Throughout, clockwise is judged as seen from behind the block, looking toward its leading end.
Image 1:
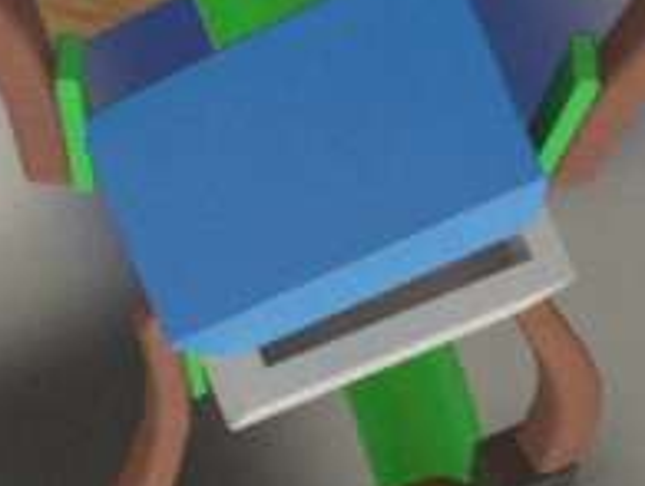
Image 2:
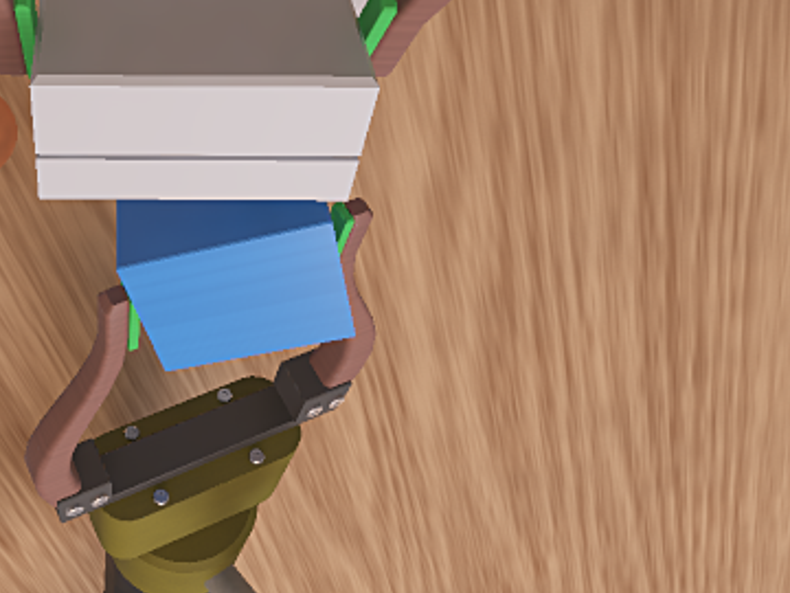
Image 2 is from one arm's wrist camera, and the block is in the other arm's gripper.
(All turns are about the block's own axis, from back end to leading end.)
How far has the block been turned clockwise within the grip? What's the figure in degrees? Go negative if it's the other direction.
-23.3
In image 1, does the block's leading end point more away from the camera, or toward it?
away
